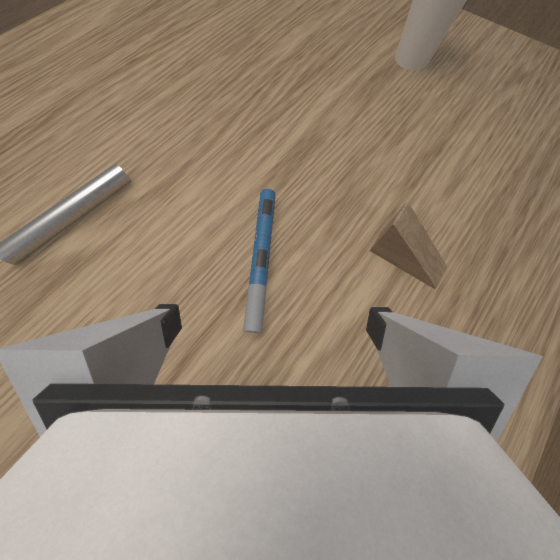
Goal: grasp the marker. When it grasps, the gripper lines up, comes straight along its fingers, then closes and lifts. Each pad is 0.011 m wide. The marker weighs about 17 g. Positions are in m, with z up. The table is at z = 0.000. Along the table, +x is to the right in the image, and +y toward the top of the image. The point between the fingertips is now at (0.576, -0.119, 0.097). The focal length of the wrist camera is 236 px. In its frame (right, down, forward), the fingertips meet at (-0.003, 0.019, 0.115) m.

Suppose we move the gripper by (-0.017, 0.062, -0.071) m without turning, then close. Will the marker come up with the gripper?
No.
